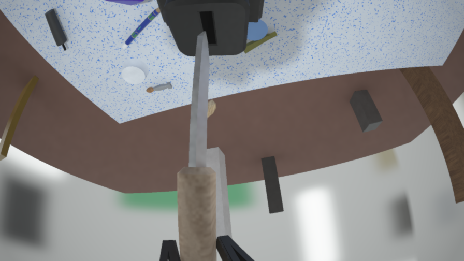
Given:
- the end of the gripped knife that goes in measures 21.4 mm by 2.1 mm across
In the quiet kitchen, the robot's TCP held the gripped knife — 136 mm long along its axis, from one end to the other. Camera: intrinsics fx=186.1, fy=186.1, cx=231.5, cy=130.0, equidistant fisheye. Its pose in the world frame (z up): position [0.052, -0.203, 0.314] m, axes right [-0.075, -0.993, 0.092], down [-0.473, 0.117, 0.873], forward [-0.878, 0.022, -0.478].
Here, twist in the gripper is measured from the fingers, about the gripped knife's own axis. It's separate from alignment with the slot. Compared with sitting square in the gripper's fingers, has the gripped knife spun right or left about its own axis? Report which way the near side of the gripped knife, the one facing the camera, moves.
left

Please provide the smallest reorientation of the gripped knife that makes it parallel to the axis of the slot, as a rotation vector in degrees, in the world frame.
[0, 0, 0]

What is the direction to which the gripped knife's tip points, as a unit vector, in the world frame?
[0.29, -0.11, -0.95]

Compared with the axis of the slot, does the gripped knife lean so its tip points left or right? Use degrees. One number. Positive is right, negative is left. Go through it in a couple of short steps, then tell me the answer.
Tip at (205, 37)
50 mm back along its center line: (199, 154)
If it were straight, that would be at (198, 154)
The difference has a component of 0.5 px right
At about 2.85 px/mm, that's 0.5 / 2.85 = 0.2 mm
Its tail end leans asin(0.2 / 50) = 0° that way
Answer: 0

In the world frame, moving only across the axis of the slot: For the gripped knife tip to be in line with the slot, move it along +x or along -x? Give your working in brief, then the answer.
Move right ≈ 1.0 mm, along [-0.24, -0.97, 0.04]
Move farther from the camera ≈ 6.3 mm, along [-0.93, 0.21, -0.31]
x: 1.0 × -0.24 + 6.3 × -0.93 = -6.1 mm
Answer: -x

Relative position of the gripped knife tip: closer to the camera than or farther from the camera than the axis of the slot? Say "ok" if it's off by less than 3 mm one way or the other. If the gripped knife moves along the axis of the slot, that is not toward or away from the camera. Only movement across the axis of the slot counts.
closer

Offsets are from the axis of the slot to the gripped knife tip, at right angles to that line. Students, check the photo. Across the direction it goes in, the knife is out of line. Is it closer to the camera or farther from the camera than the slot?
Closer

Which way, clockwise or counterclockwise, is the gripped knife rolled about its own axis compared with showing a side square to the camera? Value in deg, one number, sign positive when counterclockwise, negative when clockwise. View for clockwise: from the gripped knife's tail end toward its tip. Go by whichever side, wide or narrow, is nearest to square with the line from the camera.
10

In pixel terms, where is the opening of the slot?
(208, 30)

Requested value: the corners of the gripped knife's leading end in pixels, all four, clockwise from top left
(203, 31), (205, 31), (207, 42), (205, 42)

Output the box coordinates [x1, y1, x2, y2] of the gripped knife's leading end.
[203, 31, 207, 42]

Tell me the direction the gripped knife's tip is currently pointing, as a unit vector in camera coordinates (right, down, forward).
[0.00, -0.98, 0.19]

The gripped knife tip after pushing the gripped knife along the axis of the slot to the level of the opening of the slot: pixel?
(207, 21)
